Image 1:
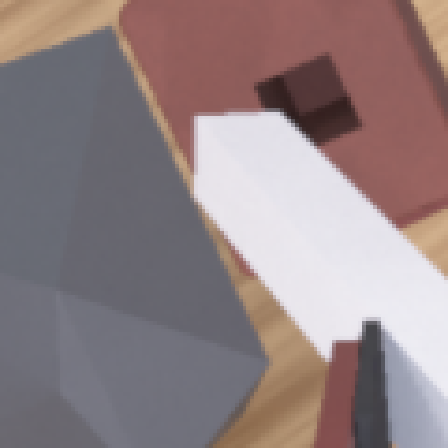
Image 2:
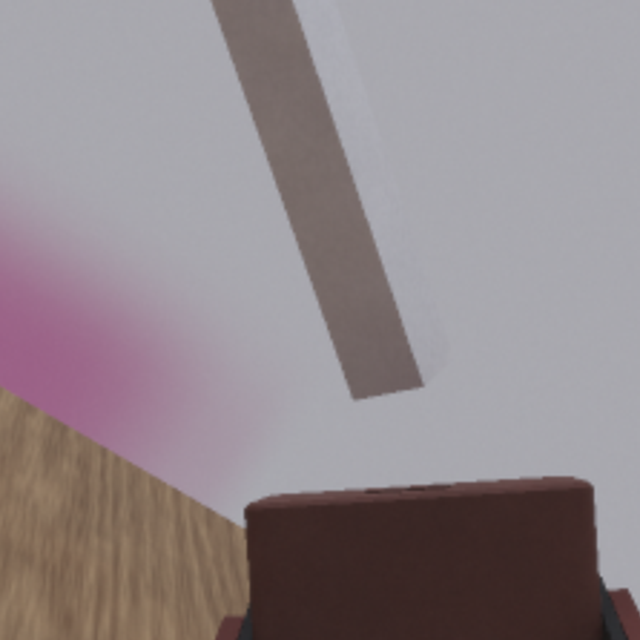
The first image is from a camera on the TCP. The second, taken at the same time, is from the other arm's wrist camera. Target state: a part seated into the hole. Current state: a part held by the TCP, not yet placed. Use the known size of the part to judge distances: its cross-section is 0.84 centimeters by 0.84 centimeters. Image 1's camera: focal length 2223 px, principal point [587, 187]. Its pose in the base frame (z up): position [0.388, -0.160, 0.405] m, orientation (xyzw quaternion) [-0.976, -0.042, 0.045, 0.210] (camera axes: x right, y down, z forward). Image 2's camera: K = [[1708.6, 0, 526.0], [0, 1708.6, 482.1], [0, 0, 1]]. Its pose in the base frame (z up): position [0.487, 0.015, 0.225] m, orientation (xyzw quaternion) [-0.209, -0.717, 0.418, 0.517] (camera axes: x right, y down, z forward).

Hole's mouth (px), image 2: [407, 489]
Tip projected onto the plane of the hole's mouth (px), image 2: [411, 487]

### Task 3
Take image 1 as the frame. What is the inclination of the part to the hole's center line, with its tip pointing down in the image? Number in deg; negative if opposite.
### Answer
-7

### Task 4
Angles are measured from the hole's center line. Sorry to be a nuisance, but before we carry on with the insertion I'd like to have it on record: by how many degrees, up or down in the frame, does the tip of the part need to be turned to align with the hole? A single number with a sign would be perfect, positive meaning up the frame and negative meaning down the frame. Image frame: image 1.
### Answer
-7°

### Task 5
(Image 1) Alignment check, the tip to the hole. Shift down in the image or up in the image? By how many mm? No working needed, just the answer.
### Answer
Up, 2.6 mm

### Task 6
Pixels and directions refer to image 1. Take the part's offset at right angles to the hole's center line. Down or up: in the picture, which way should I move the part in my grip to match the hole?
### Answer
up
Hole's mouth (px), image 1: [308, 106]
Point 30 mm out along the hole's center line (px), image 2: [388, 190]
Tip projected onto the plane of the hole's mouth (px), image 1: [245, 130]

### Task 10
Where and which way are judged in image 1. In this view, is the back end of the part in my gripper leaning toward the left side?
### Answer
No

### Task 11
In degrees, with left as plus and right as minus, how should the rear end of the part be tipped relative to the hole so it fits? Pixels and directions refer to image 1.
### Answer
+21°
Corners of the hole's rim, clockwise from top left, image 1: [252, 85], [328, 52], [363, 126], [287, 159]
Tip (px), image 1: [236, 153]
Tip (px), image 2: [404, 379]
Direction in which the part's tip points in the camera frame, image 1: [-0.42, -0.33, 0.85]

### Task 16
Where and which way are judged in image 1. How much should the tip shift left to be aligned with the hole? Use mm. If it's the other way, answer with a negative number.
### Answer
-6.7

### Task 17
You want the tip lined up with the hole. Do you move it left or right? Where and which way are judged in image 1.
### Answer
Right
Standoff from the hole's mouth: 11.3 mm
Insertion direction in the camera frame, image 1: [-0.07, -0.23, 0.97]
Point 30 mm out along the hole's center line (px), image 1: [290, 169]

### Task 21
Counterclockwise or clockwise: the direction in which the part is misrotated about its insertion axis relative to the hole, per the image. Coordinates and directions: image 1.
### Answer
clockwise
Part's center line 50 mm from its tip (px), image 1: [409, 346]
